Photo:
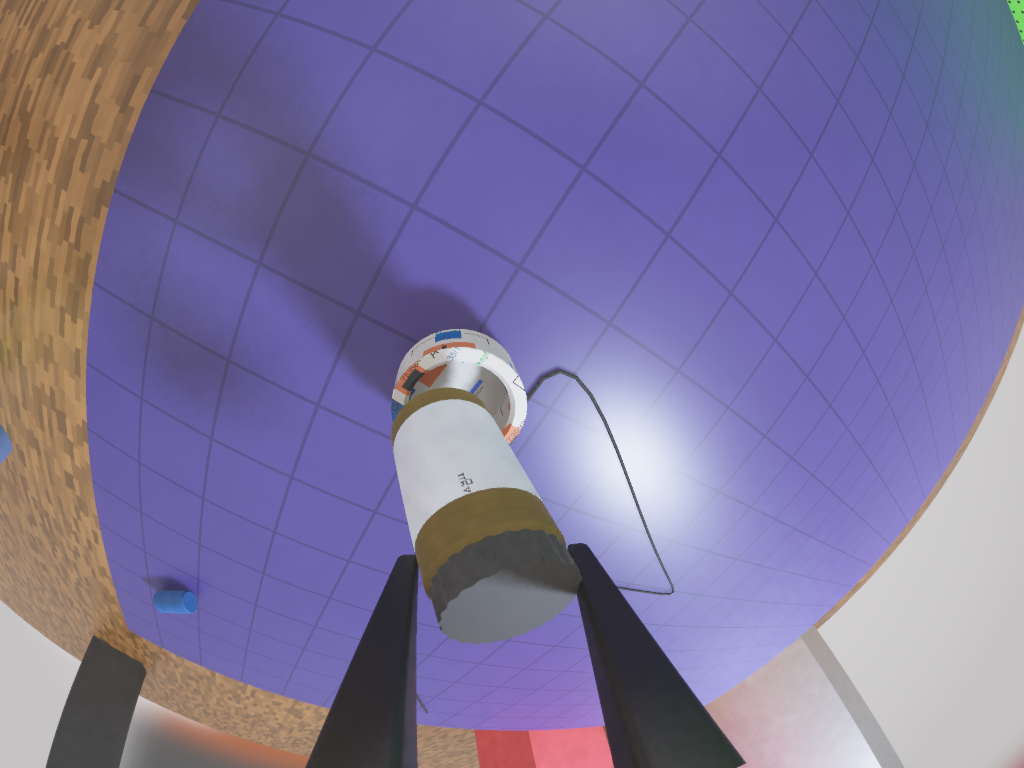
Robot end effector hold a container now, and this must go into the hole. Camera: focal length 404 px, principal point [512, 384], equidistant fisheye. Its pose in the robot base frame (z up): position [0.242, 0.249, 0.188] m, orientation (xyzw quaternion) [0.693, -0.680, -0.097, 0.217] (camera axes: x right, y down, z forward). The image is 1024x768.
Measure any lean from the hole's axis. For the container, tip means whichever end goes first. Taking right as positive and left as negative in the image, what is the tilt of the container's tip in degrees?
-11°
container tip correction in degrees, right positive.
11
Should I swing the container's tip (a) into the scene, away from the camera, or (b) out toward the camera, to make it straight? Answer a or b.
a
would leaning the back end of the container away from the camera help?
no
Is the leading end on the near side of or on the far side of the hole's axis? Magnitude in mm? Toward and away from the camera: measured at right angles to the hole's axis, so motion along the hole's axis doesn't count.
Far side, 7 mm
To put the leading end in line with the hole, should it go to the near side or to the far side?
Near side
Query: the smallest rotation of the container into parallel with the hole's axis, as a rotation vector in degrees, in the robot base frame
[-11, 3, 0]
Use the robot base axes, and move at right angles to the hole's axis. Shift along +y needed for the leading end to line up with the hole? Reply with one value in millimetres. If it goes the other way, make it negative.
-9
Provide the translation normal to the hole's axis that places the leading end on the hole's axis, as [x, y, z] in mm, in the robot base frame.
[7.0, -8.7, 0.0]
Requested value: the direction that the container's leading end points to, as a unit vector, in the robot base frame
[0.05, 0.20, -0.98]
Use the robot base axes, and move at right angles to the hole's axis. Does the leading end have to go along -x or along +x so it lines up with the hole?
+x
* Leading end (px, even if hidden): [441, 430]
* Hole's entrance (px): [459, 412]
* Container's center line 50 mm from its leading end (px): [470, 506]
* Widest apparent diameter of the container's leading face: 92 px
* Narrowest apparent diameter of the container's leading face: 75 px
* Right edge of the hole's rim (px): [511, 409]
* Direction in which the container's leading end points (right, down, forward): [-0.35, -0.46, 0.82]
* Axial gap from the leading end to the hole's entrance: 4 mm
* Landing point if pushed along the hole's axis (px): [441, 425]
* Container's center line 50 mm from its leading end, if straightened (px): [443, 504]
